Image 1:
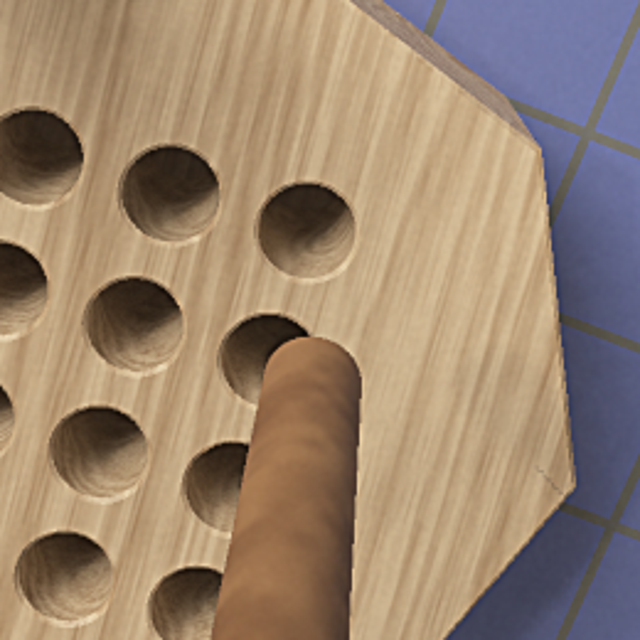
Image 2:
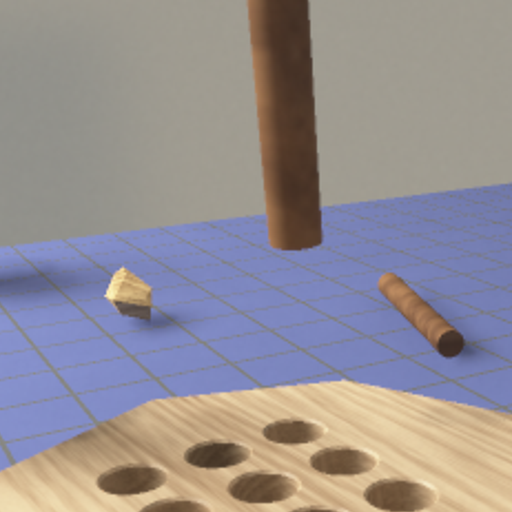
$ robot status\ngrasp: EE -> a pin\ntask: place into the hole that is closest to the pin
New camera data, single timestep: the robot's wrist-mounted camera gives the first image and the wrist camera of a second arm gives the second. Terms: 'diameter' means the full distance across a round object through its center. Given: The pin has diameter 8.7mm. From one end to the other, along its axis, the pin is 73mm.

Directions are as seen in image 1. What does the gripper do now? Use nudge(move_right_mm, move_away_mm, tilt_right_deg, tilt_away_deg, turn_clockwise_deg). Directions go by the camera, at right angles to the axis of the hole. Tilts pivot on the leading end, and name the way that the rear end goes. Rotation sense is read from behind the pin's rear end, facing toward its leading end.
nudge(0.0, -2.6, 4, -2, 0)
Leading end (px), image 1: [312, 383]
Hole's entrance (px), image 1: [307, 232]
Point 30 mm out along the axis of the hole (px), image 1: [311, 337]
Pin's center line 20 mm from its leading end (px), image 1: [296, 506]
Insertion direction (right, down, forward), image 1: [0.01, -0.13, 0.99]
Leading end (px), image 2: [295, 242]
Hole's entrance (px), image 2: [295, 430]
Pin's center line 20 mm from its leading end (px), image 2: [285, 108]
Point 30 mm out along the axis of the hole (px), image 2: [285, 264]
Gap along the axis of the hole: 33.9 mm
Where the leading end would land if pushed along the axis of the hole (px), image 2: [305, 433]
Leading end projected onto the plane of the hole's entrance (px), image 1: [307, 254]

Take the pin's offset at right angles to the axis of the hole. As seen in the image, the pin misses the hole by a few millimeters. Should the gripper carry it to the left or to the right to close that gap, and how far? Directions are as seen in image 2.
To the left, 1.9 mm
